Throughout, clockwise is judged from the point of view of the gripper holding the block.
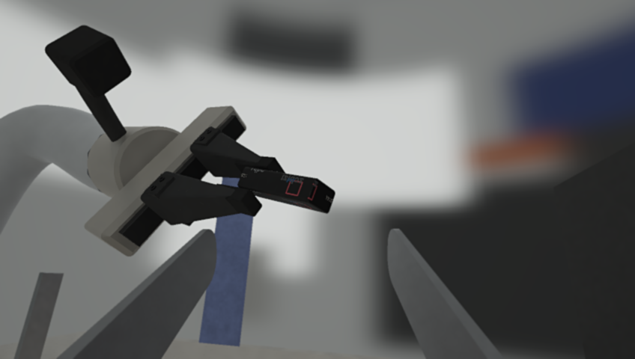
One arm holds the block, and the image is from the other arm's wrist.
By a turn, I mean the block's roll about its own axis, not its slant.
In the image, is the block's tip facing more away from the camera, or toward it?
Toward

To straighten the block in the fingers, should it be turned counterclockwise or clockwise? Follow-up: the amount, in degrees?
Counterclockwise, 20°

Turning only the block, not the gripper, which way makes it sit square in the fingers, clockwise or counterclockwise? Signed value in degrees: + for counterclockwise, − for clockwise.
20
